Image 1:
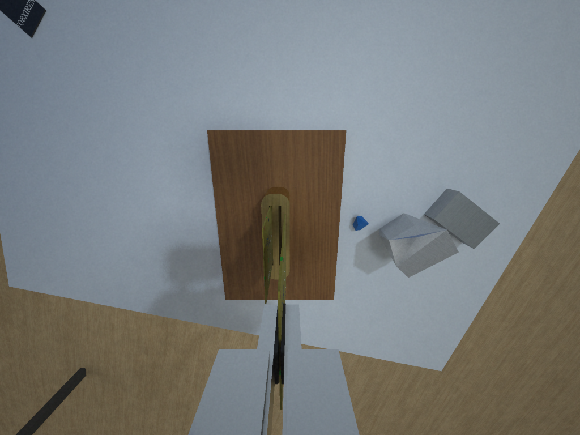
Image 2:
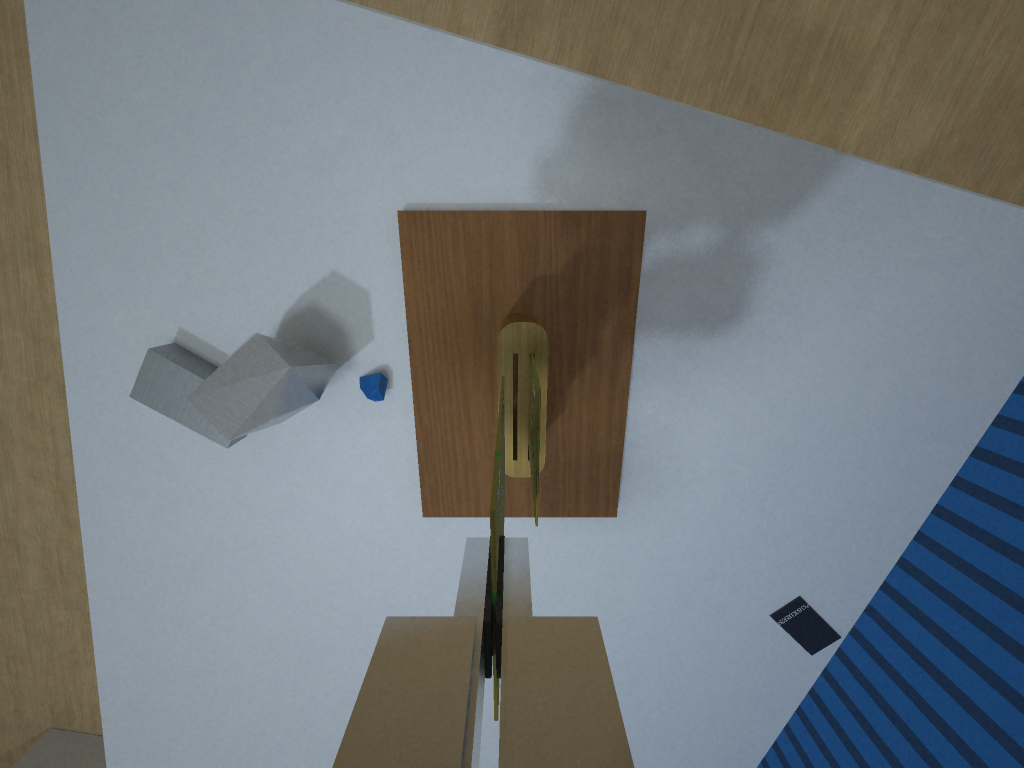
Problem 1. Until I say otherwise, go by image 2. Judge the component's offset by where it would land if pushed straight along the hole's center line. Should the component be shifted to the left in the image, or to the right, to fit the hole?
It should be shifted to the right.
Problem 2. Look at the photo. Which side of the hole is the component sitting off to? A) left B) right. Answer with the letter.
A
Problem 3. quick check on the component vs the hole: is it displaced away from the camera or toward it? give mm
away from the camera, 1.9 mm
